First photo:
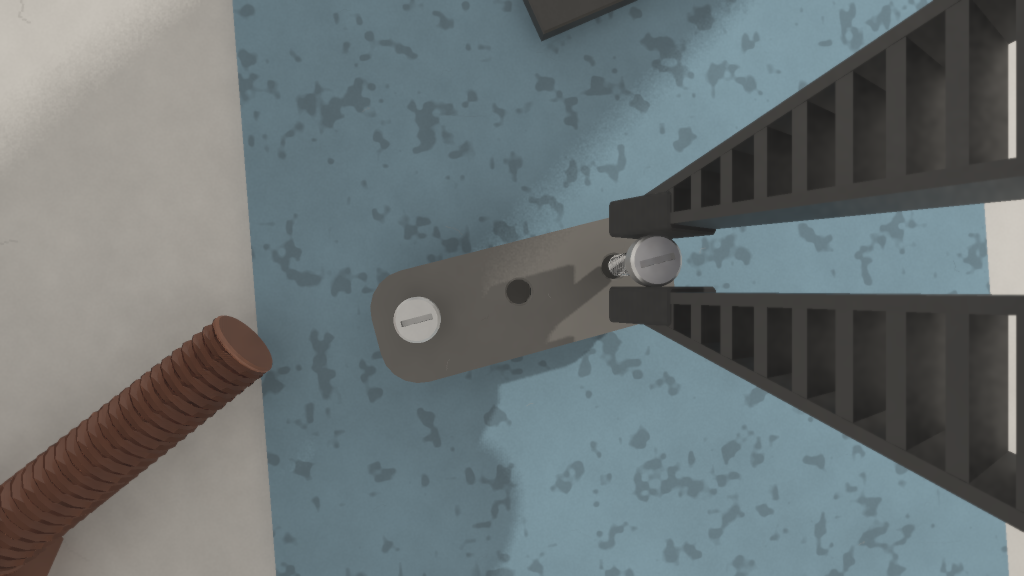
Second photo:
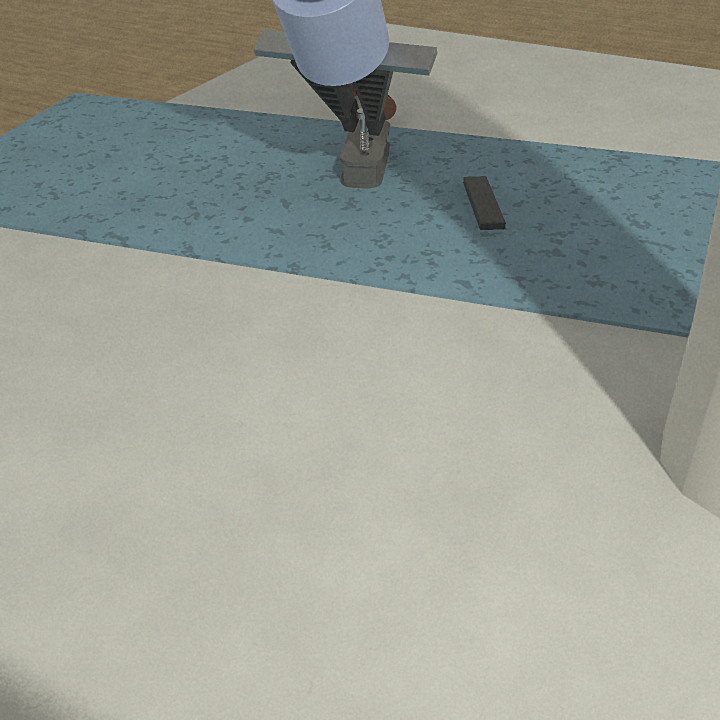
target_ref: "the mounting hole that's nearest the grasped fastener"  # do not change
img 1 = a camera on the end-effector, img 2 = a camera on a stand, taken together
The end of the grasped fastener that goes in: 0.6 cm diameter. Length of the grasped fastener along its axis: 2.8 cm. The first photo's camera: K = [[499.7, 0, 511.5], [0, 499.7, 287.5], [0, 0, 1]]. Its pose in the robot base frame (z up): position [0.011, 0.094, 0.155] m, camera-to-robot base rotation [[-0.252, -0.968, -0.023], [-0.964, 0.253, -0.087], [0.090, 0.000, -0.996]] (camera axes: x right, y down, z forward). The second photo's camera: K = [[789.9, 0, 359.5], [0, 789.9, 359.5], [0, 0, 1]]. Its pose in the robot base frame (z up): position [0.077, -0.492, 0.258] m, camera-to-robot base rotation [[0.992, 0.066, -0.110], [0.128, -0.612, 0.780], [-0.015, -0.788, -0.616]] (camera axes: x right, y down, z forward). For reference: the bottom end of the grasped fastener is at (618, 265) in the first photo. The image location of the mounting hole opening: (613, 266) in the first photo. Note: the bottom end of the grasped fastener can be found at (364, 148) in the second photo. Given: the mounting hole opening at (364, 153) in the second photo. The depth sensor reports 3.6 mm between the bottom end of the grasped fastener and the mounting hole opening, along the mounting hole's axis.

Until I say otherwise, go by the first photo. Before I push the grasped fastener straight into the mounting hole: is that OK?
Yes. It's lined up and straight, so guide it straight in.
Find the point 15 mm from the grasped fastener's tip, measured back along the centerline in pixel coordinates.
(637, 263)
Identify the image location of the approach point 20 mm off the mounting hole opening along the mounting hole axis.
(638, 263)
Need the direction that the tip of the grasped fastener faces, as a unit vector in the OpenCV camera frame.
[-0.08, 0.00, 1.00]
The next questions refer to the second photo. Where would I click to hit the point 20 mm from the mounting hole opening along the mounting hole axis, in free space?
(364, 126)
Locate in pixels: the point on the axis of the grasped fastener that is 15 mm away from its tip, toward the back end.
(364, 128)
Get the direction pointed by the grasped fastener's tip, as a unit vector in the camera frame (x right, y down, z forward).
[0.01, 0.79, 0.61]
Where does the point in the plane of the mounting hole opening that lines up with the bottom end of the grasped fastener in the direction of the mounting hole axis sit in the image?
(364, 153)
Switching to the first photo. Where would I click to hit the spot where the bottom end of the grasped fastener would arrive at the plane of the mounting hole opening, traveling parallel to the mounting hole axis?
(614, 266)
